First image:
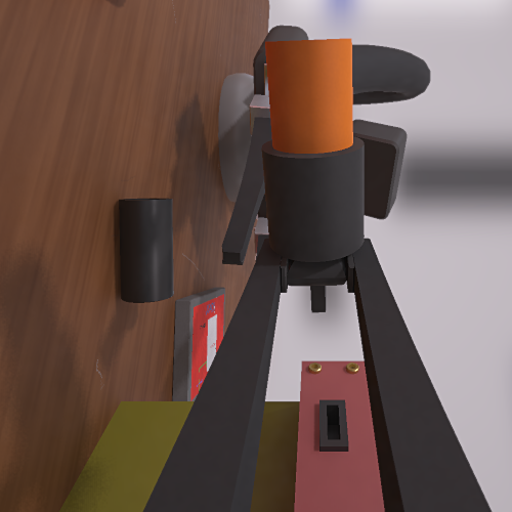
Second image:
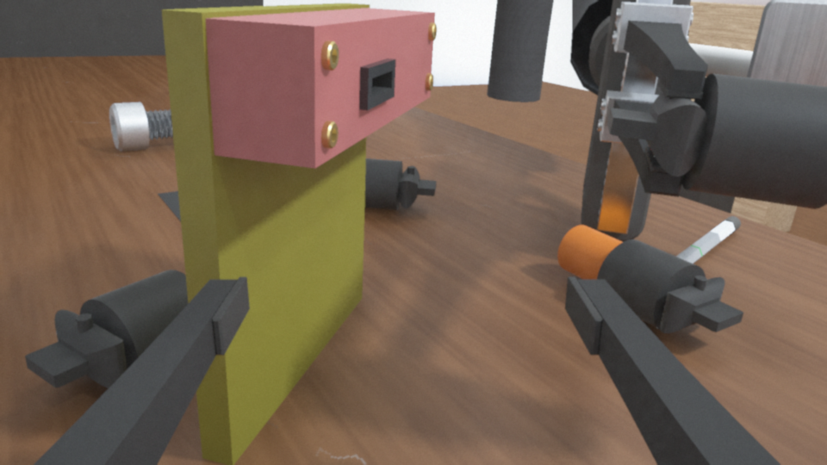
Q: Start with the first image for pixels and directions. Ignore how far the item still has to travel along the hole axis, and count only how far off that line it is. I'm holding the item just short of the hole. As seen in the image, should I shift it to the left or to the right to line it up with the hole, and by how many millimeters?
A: To the right, 4.6 mm

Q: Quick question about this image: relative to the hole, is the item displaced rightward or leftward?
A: It's displaced leftward.

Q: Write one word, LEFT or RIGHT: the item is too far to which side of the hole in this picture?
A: LEFT

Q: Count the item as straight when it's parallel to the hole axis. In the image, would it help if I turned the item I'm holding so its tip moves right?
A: No

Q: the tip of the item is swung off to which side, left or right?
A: right

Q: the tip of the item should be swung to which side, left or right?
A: left

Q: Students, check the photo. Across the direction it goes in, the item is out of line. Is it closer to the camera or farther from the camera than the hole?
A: Closer

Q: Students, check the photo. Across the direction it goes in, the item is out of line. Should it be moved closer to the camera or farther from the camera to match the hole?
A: Farther

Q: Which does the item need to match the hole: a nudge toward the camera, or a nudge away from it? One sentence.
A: It needs a nudge away from the camera.
